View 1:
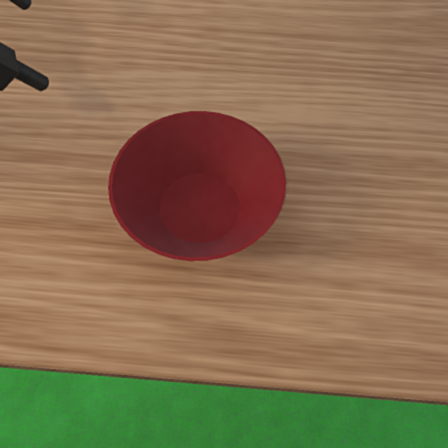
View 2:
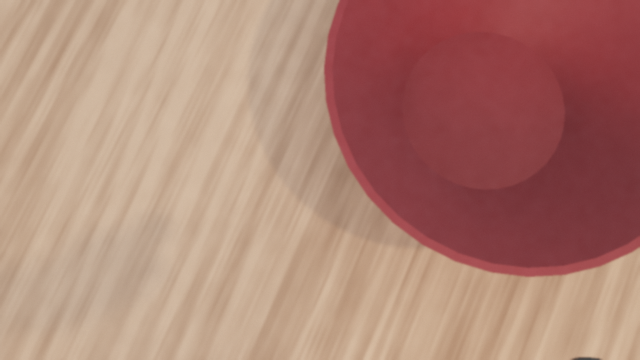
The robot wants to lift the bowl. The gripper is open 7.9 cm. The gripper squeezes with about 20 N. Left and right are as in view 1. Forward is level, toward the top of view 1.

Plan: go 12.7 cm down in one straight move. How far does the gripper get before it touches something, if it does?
All the way
